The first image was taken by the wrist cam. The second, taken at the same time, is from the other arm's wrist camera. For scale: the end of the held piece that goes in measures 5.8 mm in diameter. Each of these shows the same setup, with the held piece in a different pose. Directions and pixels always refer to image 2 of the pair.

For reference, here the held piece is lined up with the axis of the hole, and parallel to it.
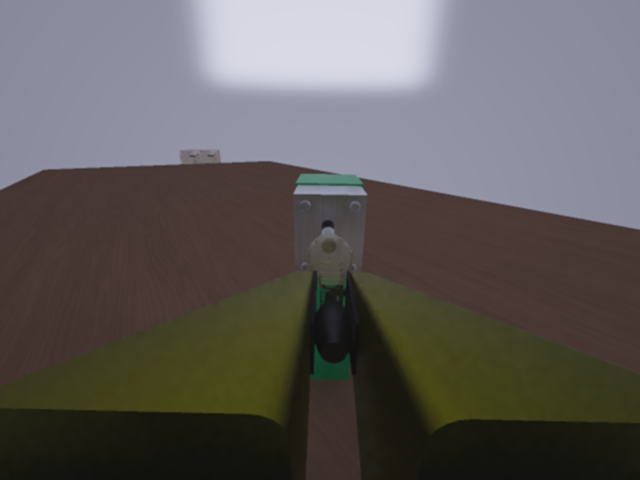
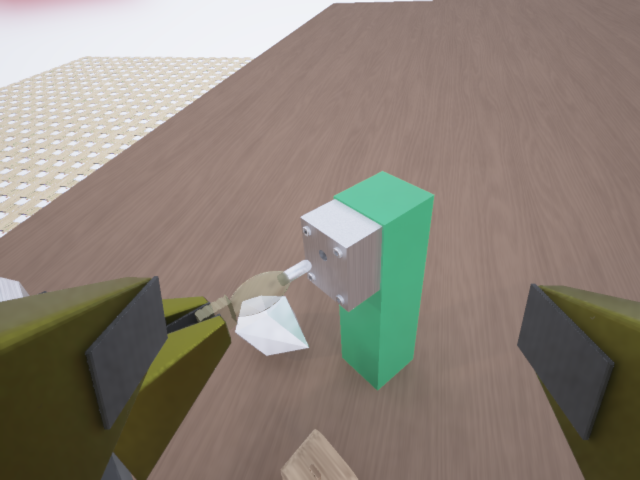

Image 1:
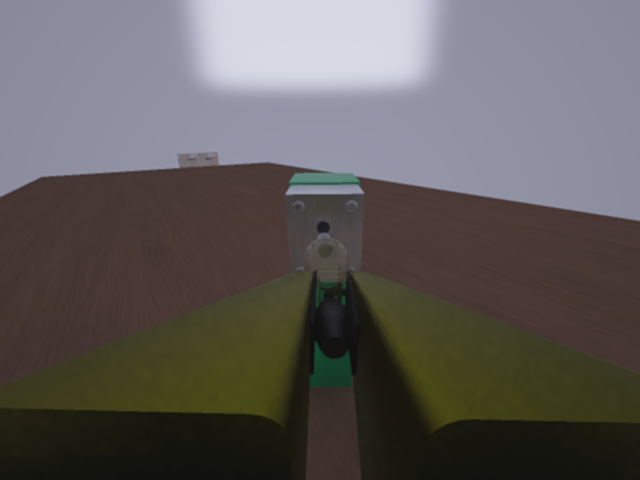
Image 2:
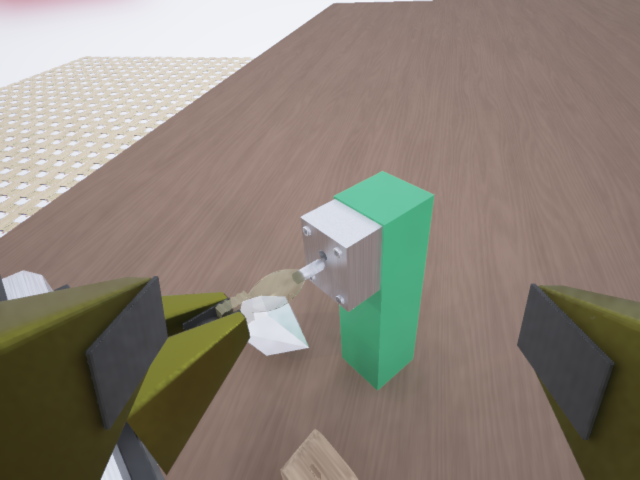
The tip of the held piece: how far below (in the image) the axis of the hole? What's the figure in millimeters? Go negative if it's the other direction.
3.2

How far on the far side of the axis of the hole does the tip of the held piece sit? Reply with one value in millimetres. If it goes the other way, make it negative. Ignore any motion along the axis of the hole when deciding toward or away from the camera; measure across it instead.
3.2

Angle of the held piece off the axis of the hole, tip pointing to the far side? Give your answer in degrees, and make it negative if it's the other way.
3.2

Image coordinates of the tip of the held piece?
x=321, y=263

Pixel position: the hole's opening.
x=322, y=255

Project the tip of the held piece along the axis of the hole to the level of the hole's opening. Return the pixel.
x=323, y=262

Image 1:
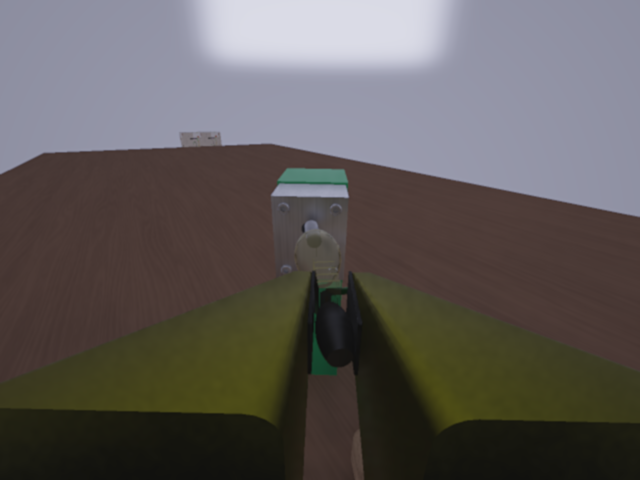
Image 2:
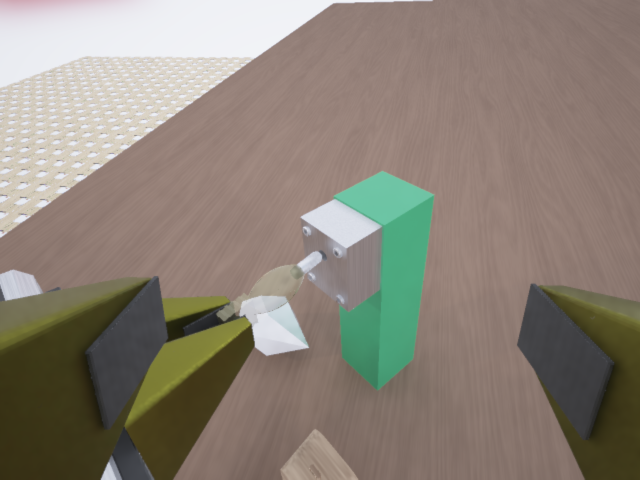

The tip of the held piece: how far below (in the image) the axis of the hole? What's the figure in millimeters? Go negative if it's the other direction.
-1.1

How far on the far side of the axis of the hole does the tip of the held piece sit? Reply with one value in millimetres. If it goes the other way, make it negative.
-3.4

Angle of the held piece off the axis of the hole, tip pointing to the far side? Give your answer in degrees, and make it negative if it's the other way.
5.4

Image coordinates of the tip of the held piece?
x=318, y=255

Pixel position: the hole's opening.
x=322, y=255

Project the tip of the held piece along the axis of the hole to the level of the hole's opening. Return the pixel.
x=324, y=252

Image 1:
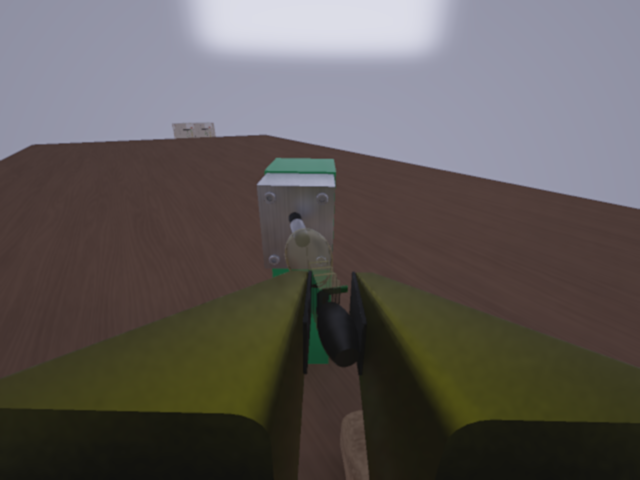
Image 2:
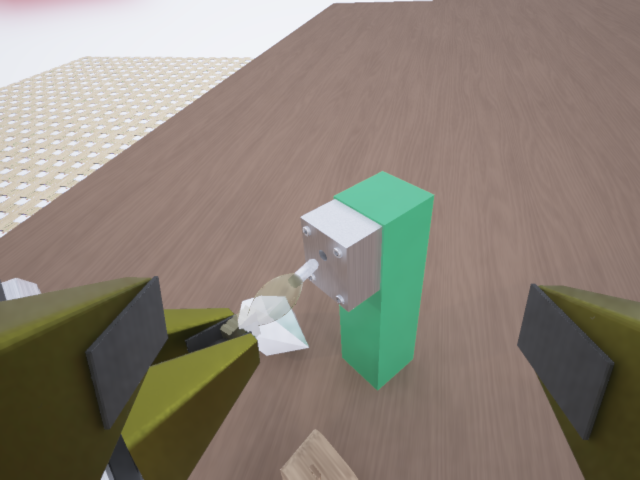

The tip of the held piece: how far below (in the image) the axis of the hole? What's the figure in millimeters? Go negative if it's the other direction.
1.0

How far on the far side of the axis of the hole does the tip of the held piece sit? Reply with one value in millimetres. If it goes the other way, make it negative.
-0.8

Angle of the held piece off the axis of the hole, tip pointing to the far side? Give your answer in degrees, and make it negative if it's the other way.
9.5

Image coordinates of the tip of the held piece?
x=314, y=262

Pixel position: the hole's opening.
x=322, y=255

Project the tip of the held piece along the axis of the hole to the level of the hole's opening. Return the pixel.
x=324, y=256

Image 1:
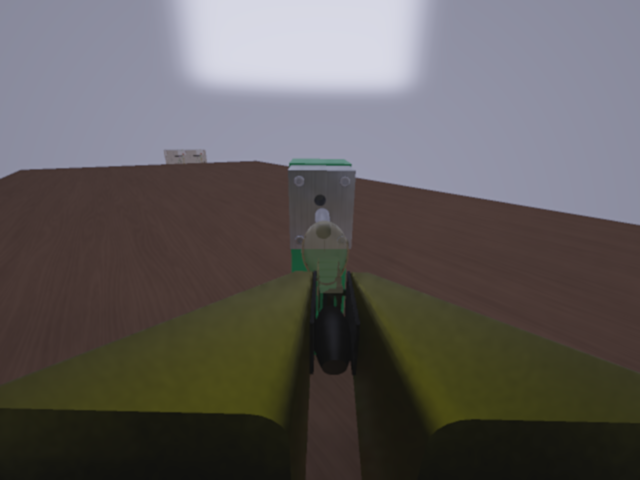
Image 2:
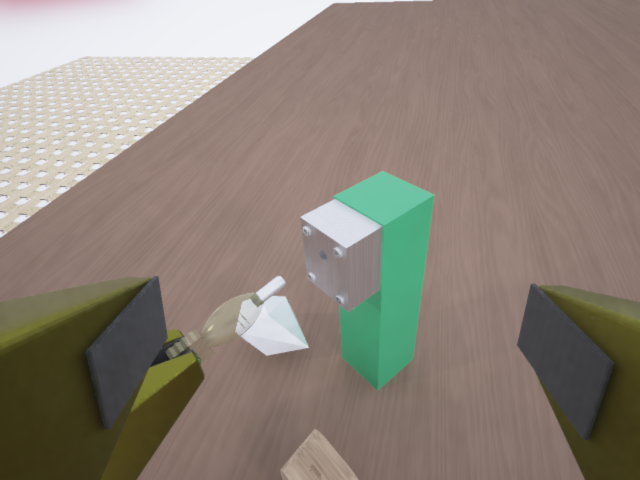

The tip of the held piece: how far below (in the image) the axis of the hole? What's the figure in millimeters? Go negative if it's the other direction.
0.1

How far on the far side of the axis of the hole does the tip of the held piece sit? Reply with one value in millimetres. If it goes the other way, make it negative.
0.1

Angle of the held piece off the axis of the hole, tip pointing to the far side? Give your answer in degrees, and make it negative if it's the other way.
-8.1

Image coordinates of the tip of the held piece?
x=282, y=279

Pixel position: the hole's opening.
x=322, y=255

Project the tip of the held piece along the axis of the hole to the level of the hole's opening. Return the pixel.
x=322, y=255

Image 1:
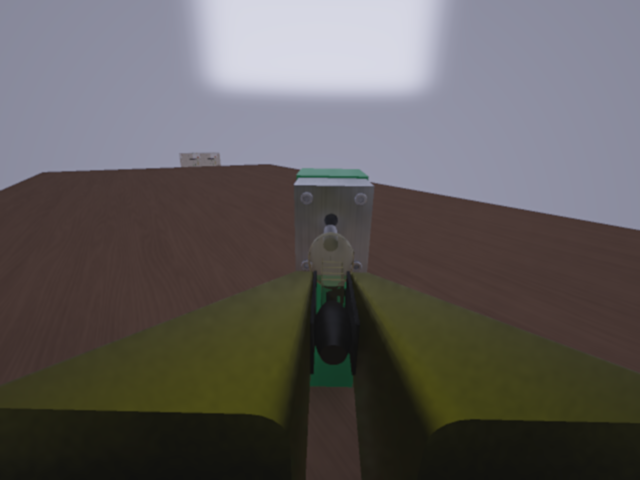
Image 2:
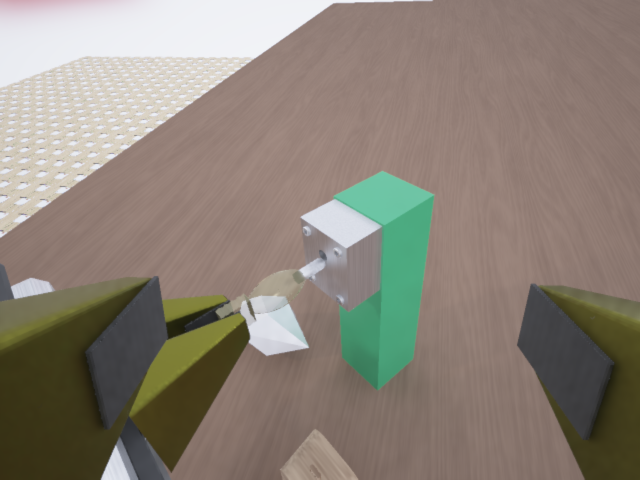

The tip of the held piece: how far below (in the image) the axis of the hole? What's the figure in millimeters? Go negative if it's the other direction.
2.8

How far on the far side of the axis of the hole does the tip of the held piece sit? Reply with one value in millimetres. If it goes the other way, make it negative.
3.5

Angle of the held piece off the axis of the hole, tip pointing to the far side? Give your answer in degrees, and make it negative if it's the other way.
-2.1

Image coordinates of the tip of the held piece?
x=322, y=262

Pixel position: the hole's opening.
x=322, y=255

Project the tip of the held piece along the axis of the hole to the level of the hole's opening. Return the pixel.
x=323, y=261
